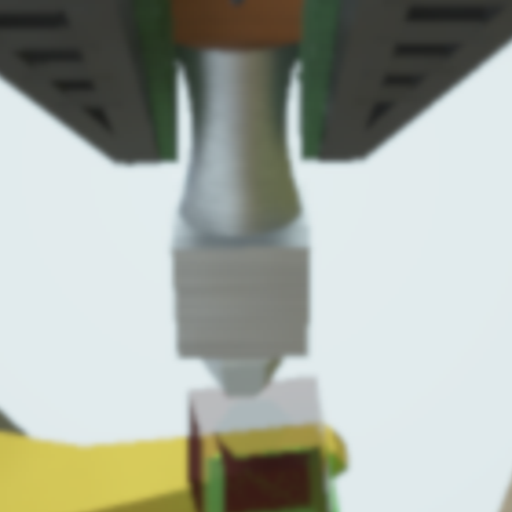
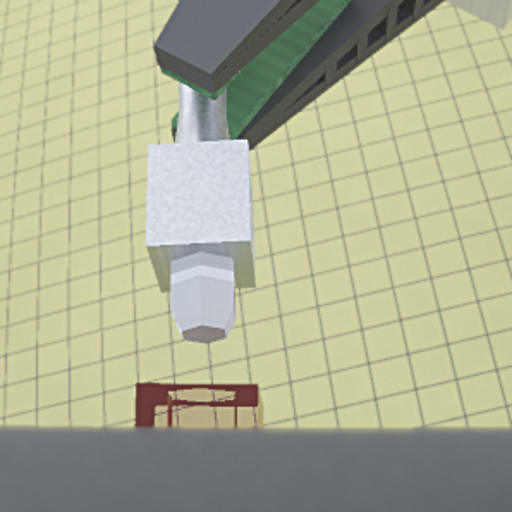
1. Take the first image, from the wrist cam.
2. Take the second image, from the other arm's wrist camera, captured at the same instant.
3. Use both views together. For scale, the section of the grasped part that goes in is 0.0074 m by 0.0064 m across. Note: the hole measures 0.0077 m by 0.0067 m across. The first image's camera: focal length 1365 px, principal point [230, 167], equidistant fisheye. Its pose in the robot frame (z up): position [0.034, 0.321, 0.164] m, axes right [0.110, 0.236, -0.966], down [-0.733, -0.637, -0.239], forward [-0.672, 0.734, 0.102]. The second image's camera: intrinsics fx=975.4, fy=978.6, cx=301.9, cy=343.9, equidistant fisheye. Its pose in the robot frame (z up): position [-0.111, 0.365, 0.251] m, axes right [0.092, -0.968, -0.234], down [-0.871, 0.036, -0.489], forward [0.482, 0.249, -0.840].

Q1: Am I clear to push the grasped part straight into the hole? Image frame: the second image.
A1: No. Swing the grasped part's tail end 2° right and 8° toward the camera, pivoting on its tip. Then guide it straight in.
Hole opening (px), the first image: [253, 426]
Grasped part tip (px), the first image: [243, 381]
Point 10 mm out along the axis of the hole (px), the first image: [237, 353]
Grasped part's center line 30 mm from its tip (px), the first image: [238, 103]
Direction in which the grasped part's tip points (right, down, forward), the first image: [0.02, 0.83, 0.56]
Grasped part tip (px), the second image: [204, 334]
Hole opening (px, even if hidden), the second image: [203, 395]
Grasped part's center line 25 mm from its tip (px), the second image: [202, 130]
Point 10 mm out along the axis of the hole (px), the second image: [205, 299]
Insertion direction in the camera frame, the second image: [0.00, 0.97, -0.23]
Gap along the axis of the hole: 6.3 mm
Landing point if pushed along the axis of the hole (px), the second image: [202, 395]
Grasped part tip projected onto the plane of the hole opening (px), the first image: [253, 425]
